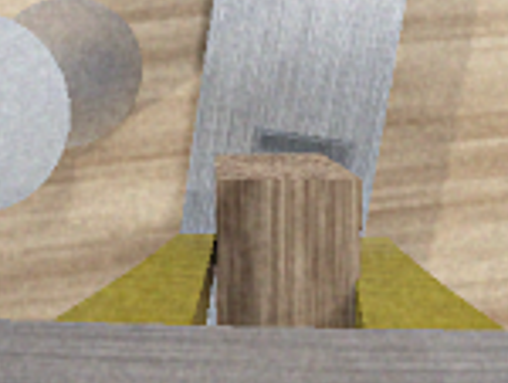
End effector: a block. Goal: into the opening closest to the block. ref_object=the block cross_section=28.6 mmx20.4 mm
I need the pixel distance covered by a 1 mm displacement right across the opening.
3.8
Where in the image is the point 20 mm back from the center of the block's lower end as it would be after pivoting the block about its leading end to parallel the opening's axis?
x=273, y=257
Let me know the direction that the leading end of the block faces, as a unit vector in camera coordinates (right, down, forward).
[-0.11, -0.17, 0.98]
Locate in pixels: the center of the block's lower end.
x=268, y=229
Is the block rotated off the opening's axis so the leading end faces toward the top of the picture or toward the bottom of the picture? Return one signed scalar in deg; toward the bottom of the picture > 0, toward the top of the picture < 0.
+5
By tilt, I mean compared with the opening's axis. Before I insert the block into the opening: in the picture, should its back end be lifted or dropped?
Dropped
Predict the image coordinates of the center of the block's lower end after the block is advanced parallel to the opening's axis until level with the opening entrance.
x=258, y=167
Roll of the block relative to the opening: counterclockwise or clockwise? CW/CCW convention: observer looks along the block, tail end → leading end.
Counterclockwise
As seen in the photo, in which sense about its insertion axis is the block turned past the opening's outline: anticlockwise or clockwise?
anticlockwise
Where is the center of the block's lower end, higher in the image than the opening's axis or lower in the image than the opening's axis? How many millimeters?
9 mm higher
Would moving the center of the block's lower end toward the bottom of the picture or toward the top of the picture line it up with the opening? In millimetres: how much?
9 mm down
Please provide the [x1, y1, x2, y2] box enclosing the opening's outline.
[243, 135, 349, 263]
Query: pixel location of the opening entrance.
x=295, y=200
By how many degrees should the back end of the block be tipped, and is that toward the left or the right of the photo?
2°, toward the left.
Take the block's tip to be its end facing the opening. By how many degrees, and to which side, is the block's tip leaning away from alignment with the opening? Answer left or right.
2 degrees, left
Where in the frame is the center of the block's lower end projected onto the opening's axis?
x=319, y=272
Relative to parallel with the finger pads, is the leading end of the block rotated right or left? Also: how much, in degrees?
6° left
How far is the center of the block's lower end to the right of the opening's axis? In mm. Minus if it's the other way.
-10
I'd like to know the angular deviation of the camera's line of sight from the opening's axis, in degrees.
13
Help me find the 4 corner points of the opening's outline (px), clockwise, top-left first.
x=261, y=135, x=349, y=148, x=328, y=263, x=243, y=251
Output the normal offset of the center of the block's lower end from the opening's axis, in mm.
13
